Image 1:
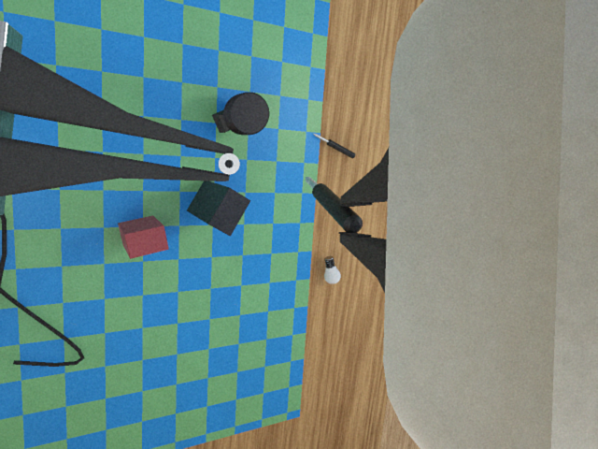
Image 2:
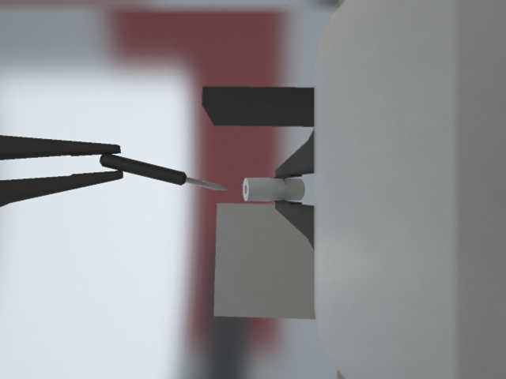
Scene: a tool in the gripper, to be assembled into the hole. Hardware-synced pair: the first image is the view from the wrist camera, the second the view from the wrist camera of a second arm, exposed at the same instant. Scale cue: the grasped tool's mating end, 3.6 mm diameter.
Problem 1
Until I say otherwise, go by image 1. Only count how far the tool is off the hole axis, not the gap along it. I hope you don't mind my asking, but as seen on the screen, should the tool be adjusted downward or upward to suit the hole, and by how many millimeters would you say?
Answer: Upward, 7.4 mm
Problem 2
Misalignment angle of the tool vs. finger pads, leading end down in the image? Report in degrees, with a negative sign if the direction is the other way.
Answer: -20
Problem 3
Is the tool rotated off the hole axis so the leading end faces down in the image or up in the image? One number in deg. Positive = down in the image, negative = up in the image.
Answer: -15
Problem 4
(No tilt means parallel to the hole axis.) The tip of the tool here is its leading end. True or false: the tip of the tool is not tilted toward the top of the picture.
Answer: False
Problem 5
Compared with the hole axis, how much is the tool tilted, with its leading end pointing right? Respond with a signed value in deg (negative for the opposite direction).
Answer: -4
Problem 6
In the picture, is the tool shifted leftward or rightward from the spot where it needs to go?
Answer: It's shifted rightward.
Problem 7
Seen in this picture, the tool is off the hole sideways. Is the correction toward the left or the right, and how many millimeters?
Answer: Toward the left, 43.5 mm
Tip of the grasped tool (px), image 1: (305, 177)
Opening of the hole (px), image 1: (229, 163)
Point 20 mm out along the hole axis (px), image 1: (230, 163)
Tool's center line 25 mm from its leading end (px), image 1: (318, 189)
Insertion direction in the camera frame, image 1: [-0.19, -0.12, 0.97]
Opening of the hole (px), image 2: (245, 189)
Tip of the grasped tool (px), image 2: (227, 189)
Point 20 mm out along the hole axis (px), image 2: (206, 189)
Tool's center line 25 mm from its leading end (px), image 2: (187, 179)
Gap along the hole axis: 0.5 mm
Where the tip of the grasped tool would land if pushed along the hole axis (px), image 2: (227, 189)
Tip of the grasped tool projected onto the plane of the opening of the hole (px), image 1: (305, 177)
